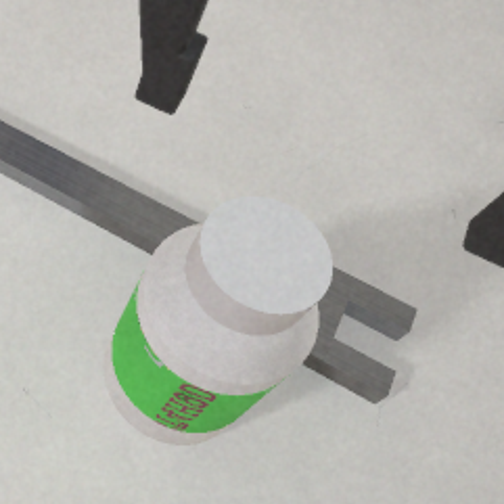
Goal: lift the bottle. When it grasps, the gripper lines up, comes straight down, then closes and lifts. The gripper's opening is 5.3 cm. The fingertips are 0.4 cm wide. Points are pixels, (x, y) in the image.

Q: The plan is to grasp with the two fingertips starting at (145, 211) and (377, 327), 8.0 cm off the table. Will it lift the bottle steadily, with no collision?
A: Yes
